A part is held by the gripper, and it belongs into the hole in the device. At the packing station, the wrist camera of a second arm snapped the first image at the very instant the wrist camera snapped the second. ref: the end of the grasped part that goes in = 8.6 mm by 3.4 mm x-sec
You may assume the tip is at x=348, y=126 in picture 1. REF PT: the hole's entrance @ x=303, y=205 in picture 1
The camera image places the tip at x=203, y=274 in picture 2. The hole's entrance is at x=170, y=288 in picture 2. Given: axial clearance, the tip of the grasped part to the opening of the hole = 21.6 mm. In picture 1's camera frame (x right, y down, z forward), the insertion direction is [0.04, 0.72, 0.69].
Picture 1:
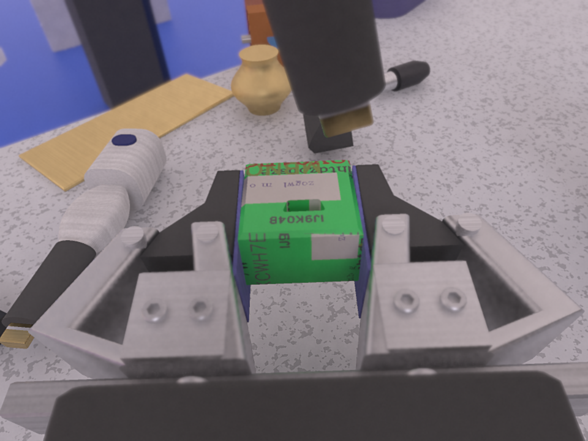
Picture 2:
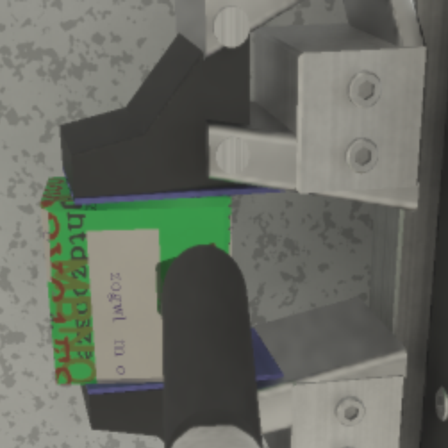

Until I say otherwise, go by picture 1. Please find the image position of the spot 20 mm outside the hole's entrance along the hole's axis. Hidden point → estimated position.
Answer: x=301, y=124

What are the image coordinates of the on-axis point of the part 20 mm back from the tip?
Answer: x=319, y=9

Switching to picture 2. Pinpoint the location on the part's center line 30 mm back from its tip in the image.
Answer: x=212, y=428

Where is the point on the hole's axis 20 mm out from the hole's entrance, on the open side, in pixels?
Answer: x=171, y=336

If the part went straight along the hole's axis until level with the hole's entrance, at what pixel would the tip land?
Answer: x=198, y=228

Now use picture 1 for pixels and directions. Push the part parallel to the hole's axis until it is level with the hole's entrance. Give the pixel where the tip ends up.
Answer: x=343, y=216

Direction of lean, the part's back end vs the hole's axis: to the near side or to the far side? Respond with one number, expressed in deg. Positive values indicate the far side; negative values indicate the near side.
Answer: -1

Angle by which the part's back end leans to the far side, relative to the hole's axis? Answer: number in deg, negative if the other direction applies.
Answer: -1

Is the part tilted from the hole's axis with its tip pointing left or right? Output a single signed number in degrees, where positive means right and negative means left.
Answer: 15

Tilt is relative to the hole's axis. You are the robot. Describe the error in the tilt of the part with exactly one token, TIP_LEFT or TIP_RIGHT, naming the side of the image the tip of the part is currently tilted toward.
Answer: TIP_RIGHT

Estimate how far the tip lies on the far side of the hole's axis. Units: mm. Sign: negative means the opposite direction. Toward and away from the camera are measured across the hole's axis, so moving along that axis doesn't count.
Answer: -3.5

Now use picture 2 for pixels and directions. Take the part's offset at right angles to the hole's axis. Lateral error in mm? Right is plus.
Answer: 4.3 mm

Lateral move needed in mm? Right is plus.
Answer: -4.3 mm
